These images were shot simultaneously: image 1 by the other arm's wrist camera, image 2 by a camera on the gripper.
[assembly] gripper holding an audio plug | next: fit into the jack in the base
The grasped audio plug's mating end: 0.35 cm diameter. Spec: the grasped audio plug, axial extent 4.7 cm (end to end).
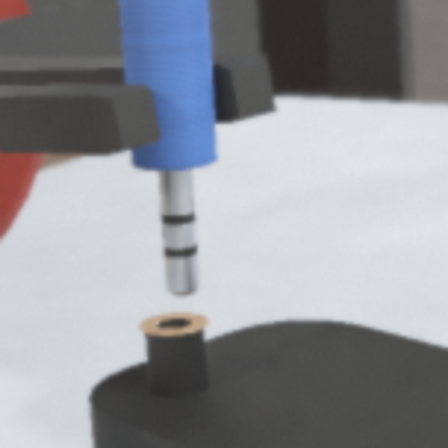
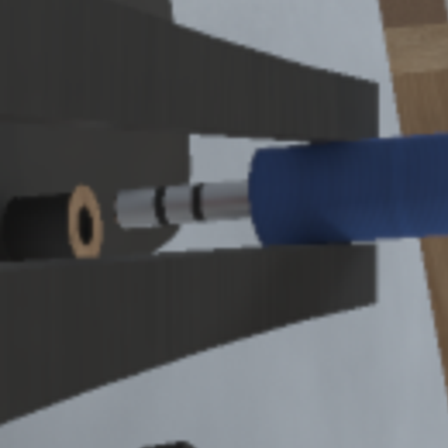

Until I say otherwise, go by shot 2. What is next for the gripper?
Shift the audio plug 1.2 mm toward the bottom of the picture. Then push it straight in.
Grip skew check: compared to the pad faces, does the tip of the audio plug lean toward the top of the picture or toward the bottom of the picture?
Down
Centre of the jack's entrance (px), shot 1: (173, 323)
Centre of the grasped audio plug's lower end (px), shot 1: (183, 292)
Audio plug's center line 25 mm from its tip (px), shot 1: (167, 56)
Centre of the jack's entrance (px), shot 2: (84, 225)
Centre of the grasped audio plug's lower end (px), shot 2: (117, 209)
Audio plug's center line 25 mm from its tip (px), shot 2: (383, 188)
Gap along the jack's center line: 3.3 mm
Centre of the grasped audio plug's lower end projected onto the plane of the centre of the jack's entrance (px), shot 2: (85, 212)
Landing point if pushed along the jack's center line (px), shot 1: (185, 322)
